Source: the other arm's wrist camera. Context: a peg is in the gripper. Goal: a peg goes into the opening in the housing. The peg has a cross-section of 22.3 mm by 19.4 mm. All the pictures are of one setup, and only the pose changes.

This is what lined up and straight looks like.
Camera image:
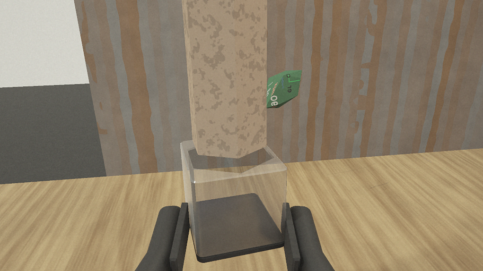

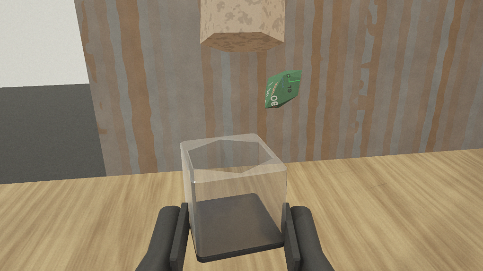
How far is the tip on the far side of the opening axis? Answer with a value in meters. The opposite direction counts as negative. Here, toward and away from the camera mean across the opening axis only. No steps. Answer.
0.0011
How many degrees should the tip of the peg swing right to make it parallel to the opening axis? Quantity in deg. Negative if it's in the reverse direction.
2
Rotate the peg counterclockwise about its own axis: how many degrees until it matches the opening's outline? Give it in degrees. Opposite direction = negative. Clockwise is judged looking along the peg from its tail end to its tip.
-9
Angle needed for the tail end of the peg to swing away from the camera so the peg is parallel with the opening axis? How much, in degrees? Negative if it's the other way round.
-20
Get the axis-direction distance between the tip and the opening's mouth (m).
0.0312 m
